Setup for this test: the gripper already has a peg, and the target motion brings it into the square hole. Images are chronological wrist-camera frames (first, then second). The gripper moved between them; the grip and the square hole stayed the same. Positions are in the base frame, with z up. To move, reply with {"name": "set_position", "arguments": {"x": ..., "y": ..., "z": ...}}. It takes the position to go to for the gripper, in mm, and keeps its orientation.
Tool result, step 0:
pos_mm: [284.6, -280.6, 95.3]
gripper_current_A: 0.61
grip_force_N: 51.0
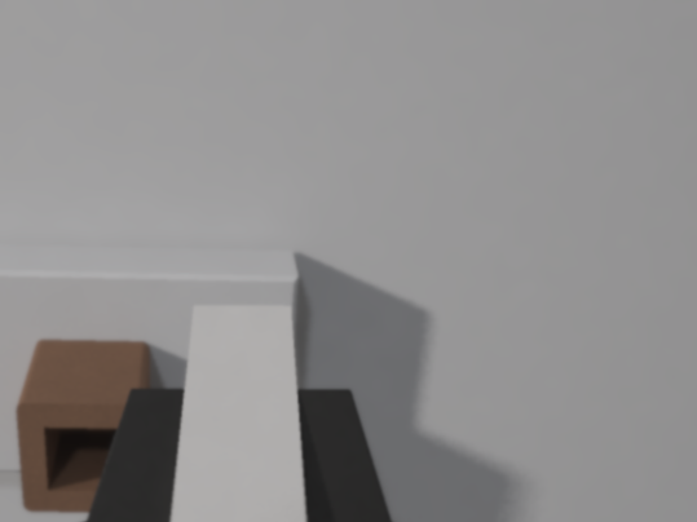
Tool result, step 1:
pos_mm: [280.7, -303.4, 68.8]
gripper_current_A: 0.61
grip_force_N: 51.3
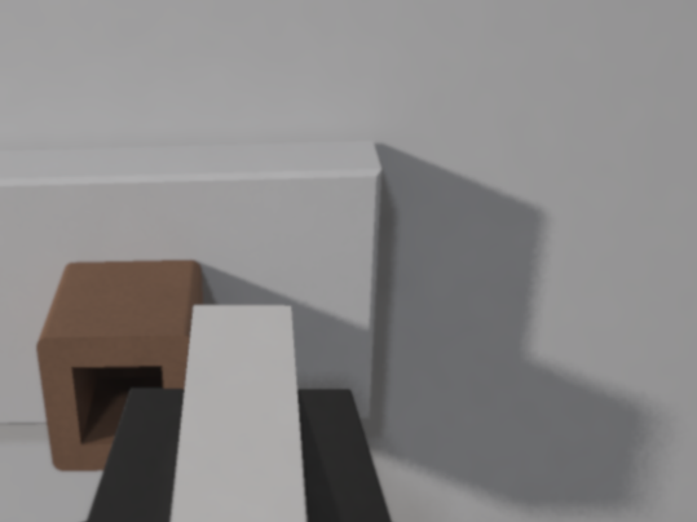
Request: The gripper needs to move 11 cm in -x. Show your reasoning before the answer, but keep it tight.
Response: Now at [280.7, -303.4, 68.8]
Move by [-110.0, 0.0, 0.0]
x: 280.7 - 110.0 = 170.7
y: -303.4 + 0.0 = -303.4
z: 68.8 + 0.0 = 68.8
Answer: {"name": "set_position", "arguments": {"x": 170.7, "y": -303.4, "z": 68.8}}
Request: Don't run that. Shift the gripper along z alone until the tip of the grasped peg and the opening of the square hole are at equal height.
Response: {"name": "set_position", "arguments": {"x": 280.7, "y": -303.4, "z": 60.8}}
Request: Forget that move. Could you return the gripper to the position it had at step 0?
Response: {"name": "set_position", "arguments": {"x": 284.6, "y": -280.6, "z": 95.3}}
